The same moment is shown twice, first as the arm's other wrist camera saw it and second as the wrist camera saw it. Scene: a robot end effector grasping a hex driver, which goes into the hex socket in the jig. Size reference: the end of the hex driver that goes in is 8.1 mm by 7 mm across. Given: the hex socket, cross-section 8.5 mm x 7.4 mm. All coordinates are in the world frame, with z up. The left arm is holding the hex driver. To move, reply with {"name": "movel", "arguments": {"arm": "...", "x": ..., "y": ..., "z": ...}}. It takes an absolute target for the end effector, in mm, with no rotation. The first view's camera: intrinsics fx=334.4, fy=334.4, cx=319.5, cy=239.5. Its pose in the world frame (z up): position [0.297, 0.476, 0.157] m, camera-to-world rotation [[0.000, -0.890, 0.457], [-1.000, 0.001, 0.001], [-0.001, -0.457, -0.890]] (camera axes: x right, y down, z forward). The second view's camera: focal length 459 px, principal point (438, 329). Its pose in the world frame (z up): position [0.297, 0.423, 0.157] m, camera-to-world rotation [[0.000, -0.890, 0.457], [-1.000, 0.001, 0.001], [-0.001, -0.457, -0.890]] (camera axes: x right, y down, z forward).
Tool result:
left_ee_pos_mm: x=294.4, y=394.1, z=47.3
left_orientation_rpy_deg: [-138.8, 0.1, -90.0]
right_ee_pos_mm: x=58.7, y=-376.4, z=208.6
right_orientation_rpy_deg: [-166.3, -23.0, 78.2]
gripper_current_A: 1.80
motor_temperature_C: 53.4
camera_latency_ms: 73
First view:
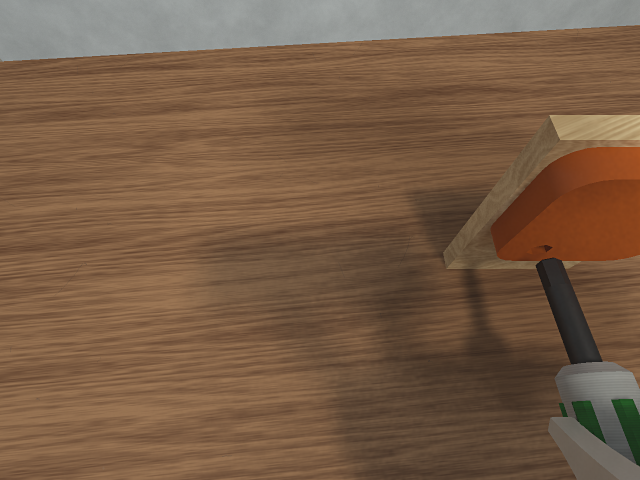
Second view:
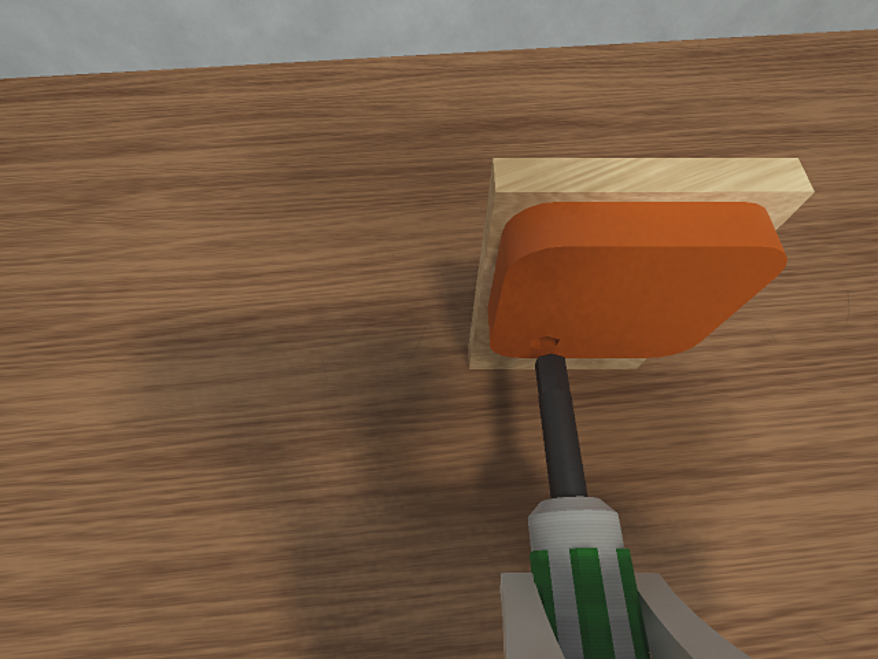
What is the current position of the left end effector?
x=294.4, y=394.1, z=47.3
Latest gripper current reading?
1.80 A
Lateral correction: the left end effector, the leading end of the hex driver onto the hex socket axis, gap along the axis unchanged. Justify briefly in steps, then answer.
Now at x=294.4, y=394.1, z=47.3
Move by x=0.0, y=0.4, z=-1.6
x: 294.4 + 0.0 = 294.4
y: 394.1 + 0.4 = 394.5
z: 47.3 - 1.6 = 45.7
=> {"name": "movel", "arguments": {"arm": "left", "x": 294.4, "y": 394.5, "z": 45.7}}
